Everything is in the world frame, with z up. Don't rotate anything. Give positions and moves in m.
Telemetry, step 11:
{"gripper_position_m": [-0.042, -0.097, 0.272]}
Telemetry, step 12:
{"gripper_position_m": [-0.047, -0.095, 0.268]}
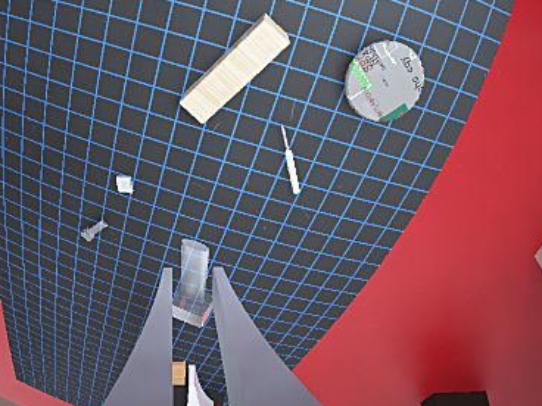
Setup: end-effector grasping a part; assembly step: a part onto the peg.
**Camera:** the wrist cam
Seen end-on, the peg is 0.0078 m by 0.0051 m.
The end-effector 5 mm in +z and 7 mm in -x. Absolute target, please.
[-0.054, -0.095, 0.273]
